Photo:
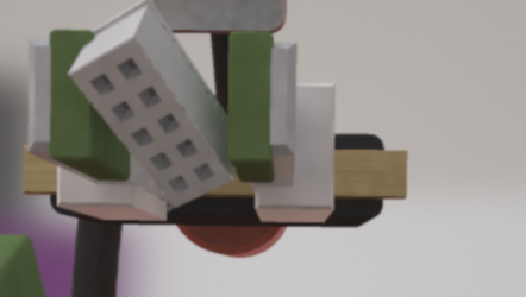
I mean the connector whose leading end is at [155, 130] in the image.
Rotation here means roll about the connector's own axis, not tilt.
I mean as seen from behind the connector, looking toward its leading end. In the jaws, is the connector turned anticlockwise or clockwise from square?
clockwise
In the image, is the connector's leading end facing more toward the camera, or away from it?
toward
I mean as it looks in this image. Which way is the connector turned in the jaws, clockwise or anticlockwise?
anticlockwise
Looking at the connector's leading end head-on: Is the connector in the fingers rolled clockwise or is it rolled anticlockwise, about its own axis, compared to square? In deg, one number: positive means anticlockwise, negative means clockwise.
29
